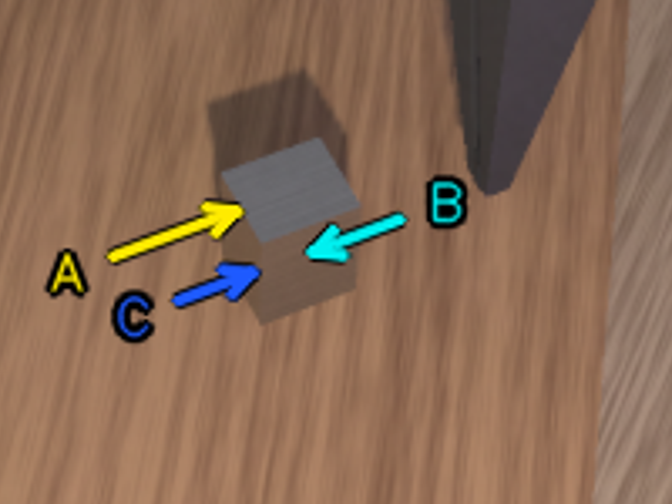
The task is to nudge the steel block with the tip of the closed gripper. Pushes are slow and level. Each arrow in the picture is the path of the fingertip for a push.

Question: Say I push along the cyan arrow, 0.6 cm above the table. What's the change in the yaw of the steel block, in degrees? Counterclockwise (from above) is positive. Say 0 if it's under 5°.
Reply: 0
